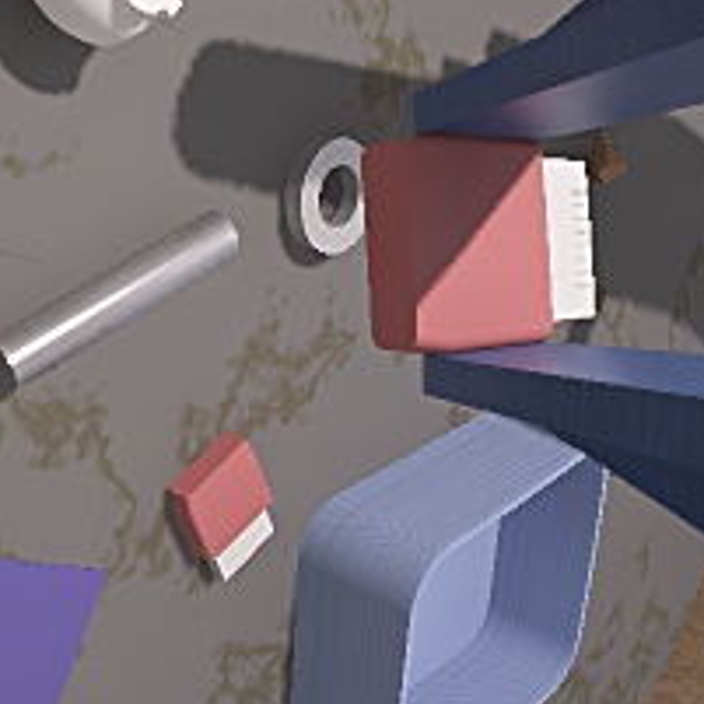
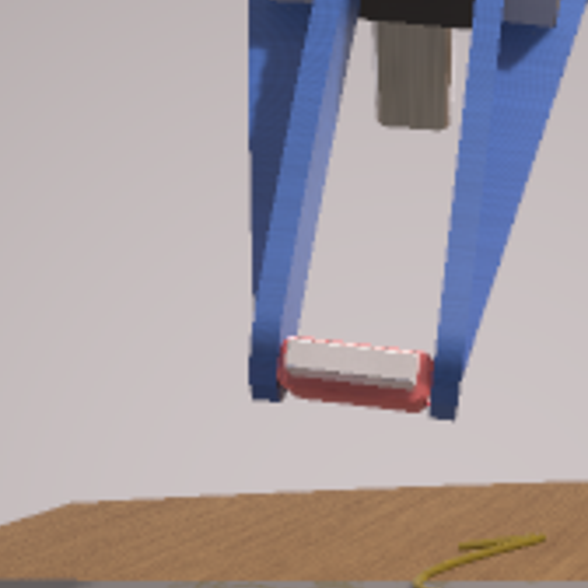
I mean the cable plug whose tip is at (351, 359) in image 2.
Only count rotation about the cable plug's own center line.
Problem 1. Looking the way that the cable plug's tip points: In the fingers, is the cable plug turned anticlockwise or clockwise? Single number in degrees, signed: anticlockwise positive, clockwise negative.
+1
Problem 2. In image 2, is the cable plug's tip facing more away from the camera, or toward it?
Toward
